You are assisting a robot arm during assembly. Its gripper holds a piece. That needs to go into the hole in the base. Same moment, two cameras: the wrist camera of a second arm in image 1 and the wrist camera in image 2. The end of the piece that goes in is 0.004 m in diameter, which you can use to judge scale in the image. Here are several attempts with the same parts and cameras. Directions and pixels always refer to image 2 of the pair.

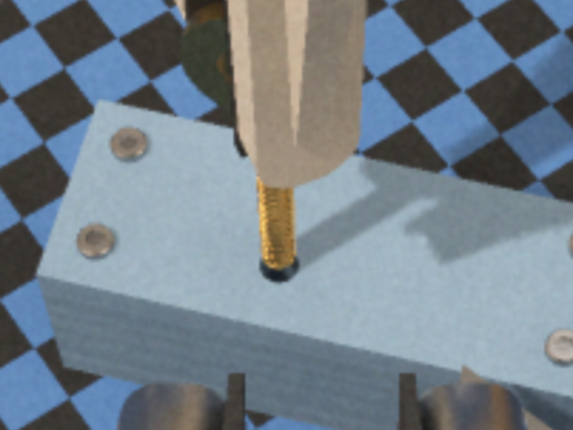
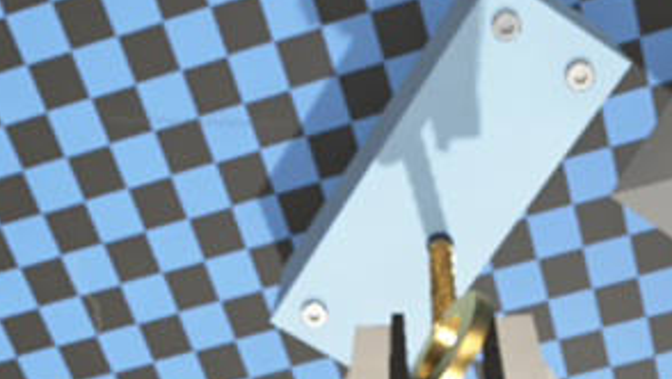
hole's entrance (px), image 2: [439, 244]
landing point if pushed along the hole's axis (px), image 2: [439, 244]

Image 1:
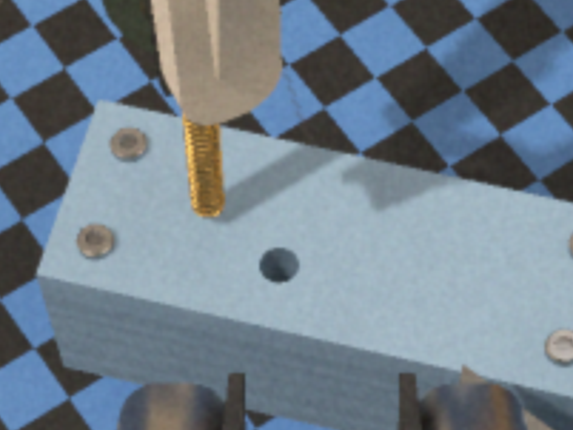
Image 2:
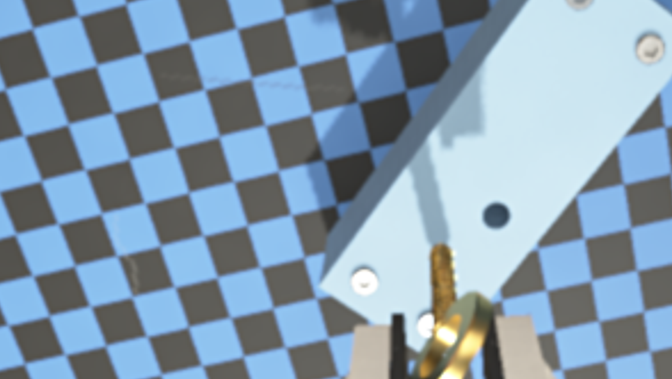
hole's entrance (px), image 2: [496, 215]
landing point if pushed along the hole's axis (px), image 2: [440, 247]
